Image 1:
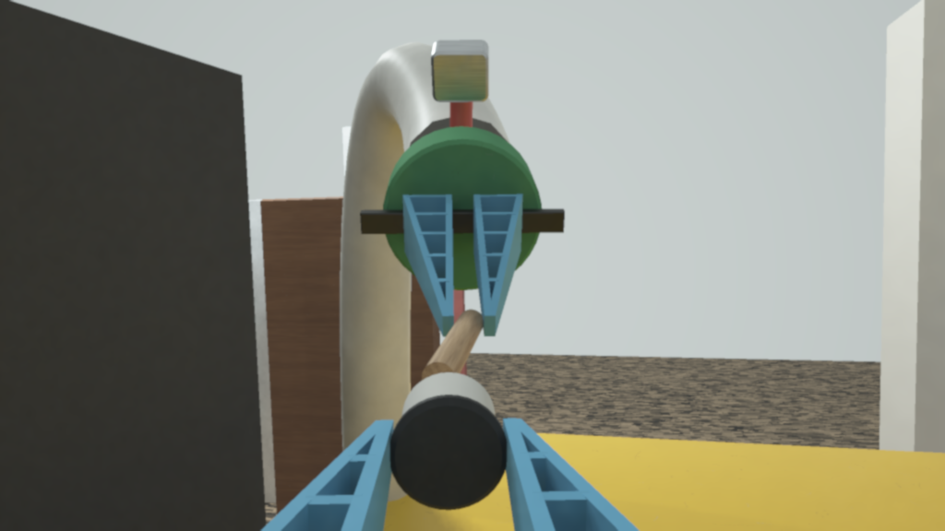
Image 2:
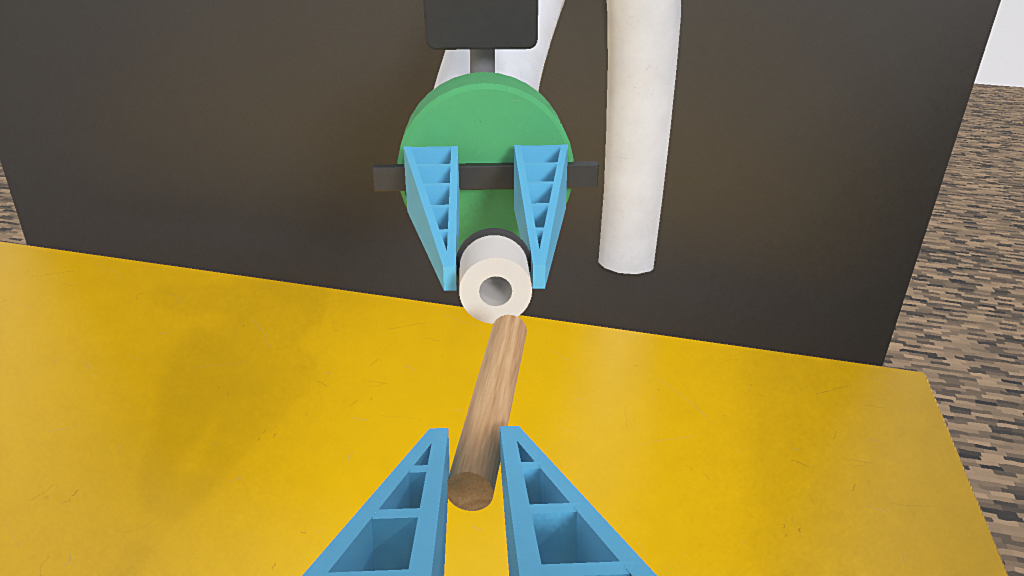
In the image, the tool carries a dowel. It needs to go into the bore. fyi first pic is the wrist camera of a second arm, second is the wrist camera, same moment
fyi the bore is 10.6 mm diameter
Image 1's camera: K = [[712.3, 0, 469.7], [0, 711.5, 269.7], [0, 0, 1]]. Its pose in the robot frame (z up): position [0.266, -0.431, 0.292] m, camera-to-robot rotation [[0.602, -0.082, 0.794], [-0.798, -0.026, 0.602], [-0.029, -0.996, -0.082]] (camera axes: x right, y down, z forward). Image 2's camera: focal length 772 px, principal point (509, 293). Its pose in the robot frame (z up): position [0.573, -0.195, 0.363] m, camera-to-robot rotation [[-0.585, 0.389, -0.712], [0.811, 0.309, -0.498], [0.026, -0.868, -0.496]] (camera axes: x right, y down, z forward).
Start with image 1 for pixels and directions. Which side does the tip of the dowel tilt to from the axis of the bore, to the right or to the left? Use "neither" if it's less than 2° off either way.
Left
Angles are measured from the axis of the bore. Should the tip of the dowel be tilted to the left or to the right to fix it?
The tip should be tilted to the right.
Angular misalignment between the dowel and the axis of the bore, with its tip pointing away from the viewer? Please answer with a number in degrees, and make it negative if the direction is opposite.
1
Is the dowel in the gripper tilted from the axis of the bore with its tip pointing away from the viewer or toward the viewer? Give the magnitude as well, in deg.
1° away
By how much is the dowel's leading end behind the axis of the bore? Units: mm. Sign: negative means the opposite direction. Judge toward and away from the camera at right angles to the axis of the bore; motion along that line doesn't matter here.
-1
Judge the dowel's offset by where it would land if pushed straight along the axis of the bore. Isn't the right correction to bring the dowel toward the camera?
No
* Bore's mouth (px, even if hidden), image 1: (448, 417)
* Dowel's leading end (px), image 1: (438, 378)
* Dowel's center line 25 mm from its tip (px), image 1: (452, 354)
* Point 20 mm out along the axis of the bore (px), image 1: (448, 390)
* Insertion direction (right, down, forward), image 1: [0.03, 0.16, -0.99]
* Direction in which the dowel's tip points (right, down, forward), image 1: [-0.14, 0.16, -0.98]
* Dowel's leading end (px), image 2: (509, 330)
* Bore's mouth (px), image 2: (495, 291)
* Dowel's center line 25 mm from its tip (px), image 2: (498, 375)
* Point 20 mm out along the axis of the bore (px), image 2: (498, 320)
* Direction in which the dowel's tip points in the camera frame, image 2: [0.12, -0.42, 0.90]
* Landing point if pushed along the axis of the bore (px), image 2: (505, 288)
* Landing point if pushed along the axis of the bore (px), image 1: (436, 413)
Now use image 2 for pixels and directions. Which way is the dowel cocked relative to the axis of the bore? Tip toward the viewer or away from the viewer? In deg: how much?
1° away
